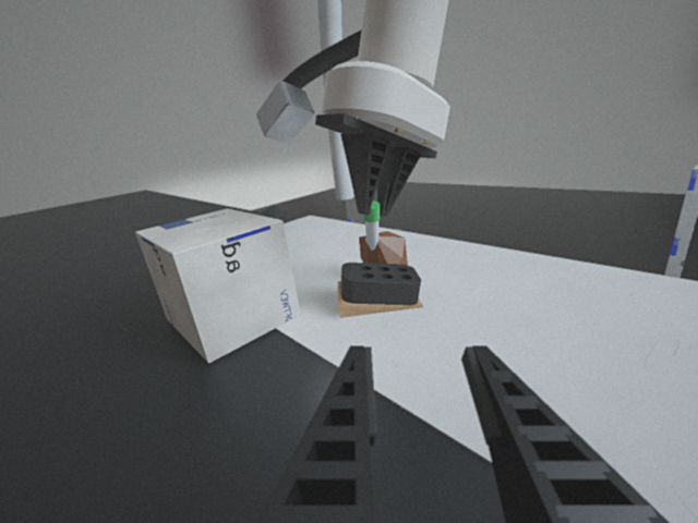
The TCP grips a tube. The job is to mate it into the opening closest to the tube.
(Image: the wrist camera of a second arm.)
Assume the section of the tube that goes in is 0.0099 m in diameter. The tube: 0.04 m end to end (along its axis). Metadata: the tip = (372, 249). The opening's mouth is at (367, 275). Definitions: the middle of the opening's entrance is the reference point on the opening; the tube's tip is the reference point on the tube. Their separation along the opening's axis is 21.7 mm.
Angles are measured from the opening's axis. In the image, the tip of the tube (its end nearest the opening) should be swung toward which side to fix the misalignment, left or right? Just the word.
left

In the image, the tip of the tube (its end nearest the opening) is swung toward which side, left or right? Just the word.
right

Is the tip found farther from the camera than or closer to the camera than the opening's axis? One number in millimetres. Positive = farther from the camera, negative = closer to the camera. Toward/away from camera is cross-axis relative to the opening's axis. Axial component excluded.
3.1

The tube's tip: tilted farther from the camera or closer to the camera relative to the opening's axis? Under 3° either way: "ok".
farther

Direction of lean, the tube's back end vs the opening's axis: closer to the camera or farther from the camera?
closer
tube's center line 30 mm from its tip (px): (371, 216)
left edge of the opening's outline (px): (361, 274)
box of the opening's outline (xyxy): [361, 273, 374, 278]
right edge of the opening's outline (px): (374, 276)
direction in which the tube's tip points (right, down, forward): [0.07, 0.78, 0.63]
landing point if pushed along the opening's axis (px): (370, 274)
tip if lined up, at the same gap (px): (370, 250)
